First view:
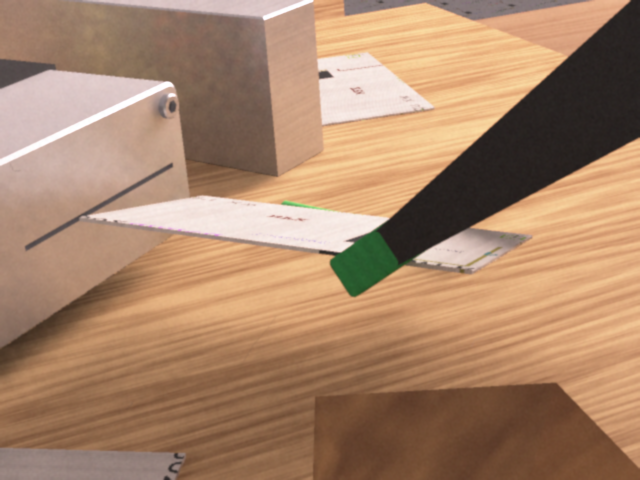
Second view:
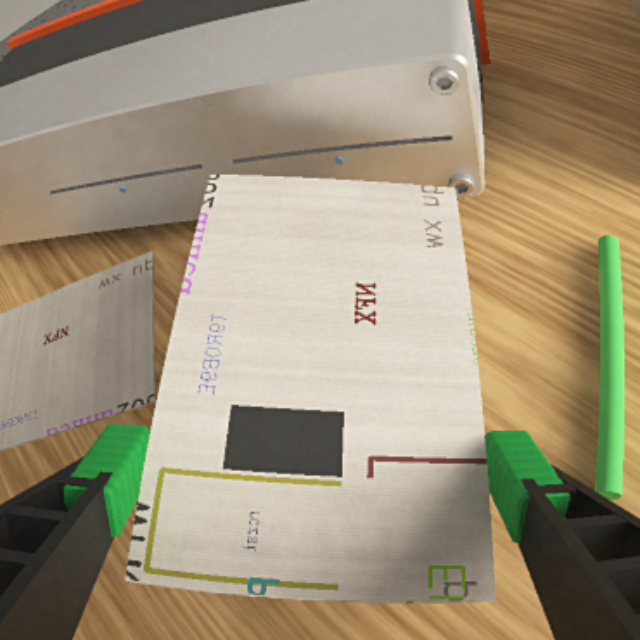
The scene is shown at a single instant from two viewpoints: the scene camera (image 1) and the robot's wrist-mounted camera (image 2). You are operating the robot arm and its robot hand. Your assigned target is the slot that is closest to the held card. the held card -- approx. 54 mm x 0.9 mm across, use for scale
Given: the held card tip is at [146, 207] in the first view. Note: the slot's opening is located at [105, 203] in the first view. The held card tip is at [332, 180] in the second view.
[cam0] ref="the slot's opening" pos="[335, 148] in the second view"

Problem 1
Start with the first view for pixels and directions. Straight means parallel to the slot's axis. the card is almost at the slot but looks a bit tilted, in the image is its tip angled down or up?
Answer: its tip is angled down.
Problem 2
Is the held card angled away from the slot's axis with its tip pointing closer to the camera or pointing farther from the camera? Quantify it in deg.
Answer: 6° closer
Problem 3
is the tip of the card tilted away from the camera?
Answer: no
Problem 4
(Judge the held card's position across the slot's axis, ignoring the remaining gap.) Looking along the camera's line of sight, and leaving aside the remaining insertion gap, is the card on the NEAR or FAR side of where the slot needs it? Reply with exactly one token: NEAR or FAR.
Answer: FAR
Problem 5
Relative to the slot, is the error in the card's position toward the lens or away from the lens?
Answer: Away from the lens
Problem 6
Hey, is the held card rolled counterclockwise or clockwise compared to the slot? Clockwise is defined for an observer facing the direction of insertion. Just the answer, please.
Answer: clockwise
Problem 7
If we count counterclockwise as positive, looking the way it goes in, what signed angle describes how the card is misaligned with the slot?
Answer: -17°
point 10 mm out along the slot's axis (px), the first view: [138, 209]
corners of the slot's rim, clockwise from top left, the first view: [27, 244], [170, 163], [171, 168], [28, 249]
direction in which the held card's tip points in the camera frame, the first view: [-0.92, -0.12, 0.37]
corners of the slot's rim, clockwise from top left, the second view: [233, 159], [447, 135], [448, 140], [235, 163]
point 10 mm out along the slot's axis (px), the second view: [328, 176]
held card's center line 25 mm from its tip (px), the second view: [328, 267]
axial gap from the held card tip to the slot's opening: 1.15 cm
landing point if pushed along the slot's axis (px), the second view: [340, 147]
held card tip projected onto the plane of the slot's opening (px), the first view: [108, 200]
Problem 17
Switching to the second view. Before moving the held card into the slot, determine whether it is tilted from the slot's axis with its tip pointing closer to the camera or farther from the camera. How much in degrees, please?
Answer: 2° farther
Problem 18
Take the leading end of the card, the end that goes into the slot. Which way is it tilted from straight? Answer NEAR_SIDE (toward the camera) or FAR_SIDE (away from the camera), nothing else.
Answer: FAR_SIDE
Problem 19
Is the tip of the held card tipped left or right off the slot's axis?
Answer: left
